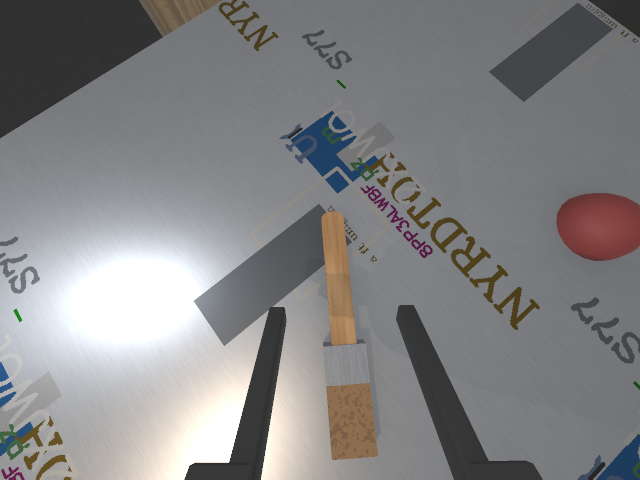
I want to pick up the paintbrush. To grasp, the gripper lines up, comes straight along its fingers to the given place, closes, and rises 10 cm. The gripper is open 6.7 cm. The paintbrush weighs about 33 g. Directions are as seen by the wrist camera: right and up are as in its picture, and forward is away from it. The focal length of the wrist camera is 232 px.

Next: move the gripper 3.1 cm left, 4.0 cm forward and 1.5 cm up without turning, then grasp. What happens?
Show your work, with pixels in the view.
Open fingertips: (253, 278) and (339, 277)
Their height above the table: 0.9 cm
Way in: a finger hits the paintbrush at (351, 289).
Answer: A finger hits the paintbrush on the way in.
